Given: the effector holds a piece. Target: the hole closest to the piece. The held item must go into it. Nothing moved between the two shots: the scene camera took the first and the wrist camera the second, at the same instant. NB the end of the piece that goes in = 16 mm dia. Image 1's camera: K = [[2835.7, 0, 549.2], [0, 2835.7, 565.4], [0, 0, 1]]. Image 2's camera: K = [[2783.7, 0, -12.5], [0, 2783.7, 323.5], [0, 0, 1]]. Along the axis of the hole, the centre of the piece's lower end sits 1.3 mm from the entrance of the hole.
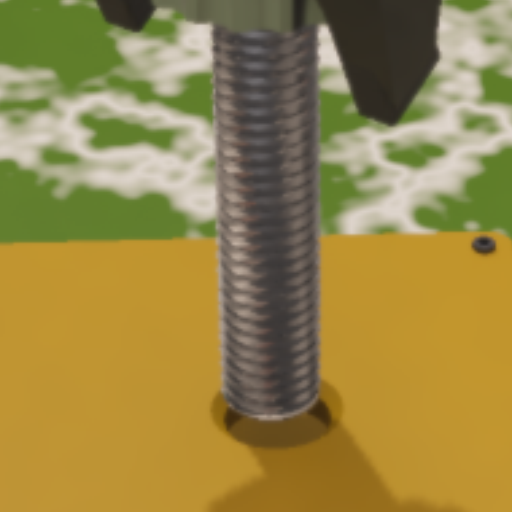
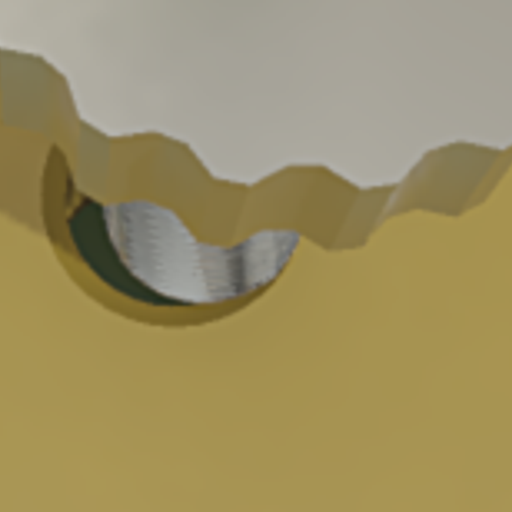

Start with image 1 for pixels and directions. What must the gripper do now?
Move the piece 0.1 cm to the right and 0.2 cm toward the viewer. Then push it straight in.
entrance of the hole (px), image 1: (277, 408)
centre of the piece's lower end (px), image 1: (271, 393)
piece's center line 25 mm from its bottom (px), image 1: (269, 265)
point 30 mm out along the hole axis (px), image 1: (271, 250)
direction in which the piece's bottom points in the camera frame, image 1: [-0.05, 0.75, 0.66]
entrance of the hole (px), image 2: (173, 196)
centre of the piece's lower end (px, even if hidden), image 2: (201, 208)
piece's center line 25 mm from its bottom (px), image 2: (221, 132)
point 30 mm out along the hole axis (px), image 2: (206, 106)
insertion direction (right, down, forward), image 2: [-0.01, 0.16, 0.99]
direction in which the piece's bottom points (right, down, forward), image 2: [0.02, 0.17, 0.98]
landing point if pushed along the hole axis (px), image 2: (200, 211)
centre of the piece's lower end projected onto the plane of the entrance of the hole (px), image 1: (271, 399)
